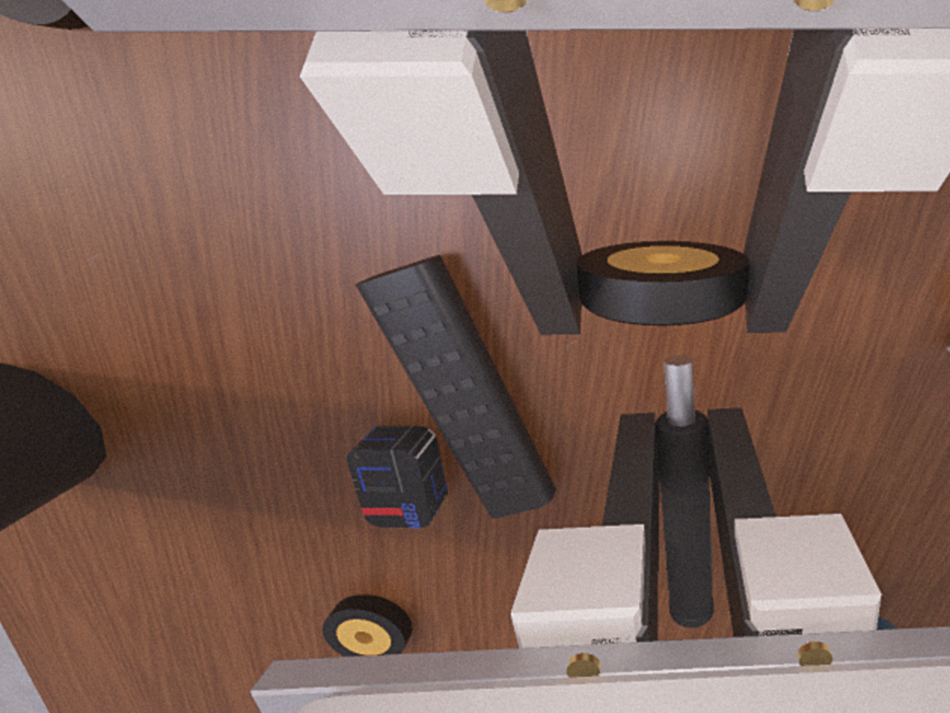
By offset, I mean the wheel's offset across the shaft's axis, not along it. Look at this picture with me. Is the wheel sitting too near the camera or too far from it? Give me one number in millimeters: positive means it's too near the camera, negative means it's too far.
+2.0 mm
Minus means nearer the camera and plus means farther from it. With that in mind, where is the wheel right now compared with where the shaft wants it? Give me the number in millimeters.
-2.0 mm
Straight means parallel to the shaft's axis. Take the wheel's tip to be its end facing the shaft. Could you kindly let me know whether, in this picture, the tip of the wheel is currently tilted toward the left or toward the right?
The tip is tilted toward the left.
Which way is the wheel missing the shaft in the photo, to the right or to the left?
It's missing it to the left.
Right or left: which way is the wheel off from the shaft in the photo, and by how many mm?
Left, 3.1 mm
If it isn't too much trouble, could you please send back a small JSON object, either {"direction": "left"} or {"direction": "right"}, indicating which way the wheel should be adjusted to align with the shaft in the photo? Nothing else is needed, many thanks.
{"direction": "right"}
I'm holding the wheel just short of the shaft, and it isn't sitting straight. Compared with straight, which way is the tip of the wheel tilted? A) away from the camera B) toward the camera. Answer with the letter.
A
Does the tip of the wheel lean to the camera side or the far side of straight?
It leans to the far side, by 2.0°.
